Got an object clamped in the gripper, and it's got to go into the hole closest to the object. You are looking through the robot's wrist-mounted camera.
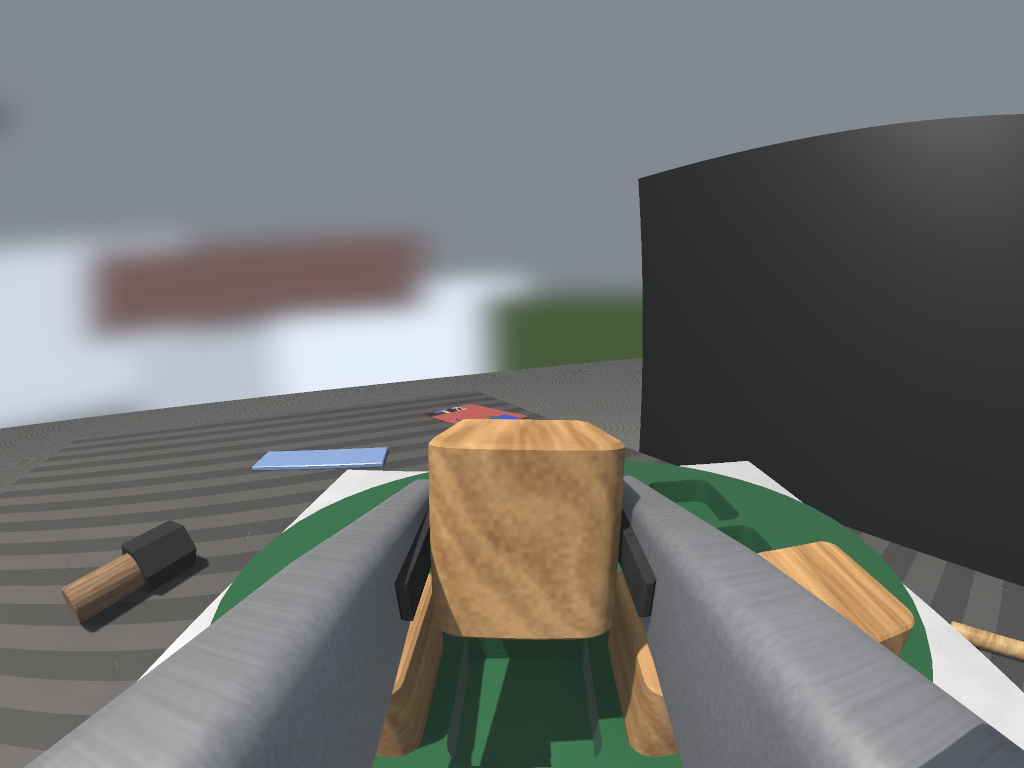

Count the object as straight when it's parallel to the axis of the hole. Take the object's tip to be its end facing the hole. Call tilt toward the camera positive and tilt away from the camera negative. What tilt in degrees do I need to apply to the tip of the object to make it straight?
-9.8°
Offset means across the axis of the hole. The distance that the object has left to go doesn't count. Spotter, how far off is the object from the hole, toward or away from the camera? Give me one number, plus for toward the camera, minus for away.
-4.1 mm
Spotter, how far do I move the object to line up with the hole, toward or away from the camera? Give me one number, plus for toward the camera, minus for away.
+4.1 mm
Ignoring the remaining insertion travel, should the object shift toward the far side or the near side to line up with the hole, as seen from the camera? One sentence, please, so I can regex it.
It should shift toward the near side.
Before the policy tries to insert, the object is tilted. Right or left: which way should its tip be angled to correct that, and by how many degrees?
Right, 2.1 degrees
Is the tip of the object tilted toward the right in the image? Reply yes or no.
no
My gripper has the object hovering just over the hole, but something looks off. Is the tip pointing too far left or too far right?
Too far left.
